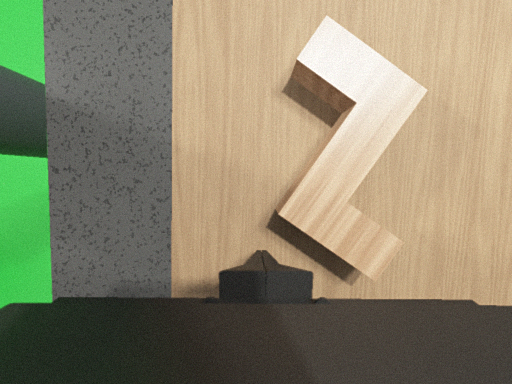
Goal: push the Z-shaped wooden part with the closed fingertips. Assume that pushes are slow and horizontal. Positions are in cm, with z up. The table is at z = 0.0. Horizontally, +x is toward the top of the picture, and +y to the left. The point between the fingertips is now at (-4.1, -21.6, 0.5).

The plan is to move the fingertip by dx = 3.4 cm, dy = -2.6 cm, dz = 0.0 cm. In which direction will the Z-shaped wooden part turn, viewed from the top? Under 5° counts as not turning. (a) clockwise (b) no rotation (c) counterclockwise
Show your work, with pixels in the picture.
The push goes from (261, 256) to (311, 193).
In the picture, it goes mostly up.
The center of mass is at (344, 154). Projected to the push's height, it's at (340, 155).
The push's line passes through the center of mass.
Pushing up, through the center of mass, slides it with almost no turn.
Answer: b

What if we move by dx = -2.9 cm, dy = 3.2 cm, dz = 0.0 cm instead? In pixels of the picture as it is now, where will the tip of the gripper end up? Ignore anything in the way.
(202, 309)
